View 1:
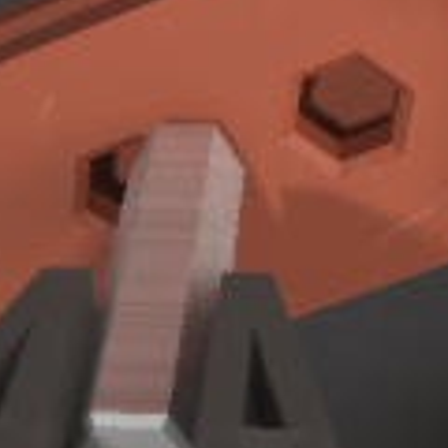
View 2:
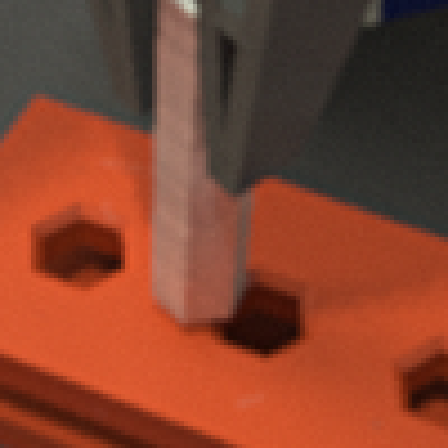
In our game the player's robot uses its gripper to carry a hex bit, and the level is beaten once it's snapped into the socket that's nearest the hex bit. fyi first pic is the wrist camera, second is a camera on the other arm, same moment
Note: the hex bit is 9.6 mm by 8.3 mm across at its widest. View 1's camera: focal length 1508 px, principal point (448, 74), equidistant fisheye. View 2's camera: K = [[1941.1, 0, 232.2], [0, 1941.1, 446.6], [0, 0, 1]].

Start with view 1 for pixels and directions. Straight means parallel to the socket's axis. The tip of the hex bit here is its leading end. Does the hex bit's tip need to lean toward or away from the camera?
It needs to lean away from the camera.
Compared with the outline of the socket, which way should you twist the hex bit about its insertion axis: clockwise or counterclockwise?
Twist it counterclockwise.
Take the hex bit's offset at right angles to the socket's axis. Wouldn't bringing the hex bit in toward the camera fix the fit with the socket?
No
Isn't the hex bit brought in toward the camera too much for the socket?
Yes
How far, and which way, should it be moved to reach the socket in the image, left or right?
4 mm left
